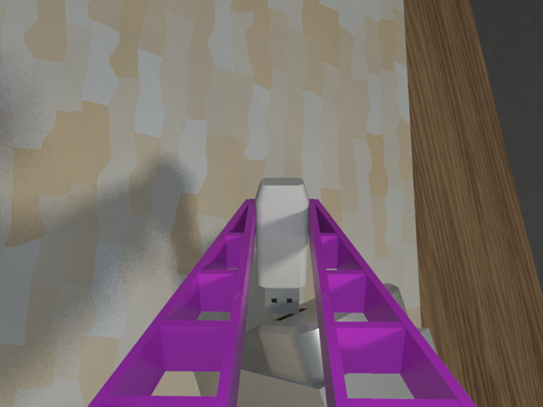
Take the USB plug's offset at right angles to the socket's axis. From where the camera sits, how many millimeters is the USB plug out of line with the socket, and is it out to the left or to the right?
3 mm, to the left

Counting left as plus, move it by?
-3 mm

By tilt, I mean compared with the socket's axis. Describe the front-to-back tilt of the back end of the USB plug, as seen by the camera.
Leaning toward the camera

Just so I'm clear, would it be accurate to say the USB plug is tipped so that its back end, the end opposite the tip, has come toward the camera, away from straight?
Yes

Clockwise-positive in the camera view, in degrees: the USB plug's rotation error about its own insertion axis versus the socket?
35°

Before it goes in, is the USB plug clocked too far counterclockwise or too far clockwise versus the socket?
clockwise

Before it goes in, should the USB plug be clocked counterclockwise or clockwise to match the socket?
counterclockwise

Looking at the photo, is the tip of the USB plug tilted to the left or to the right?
To the left.
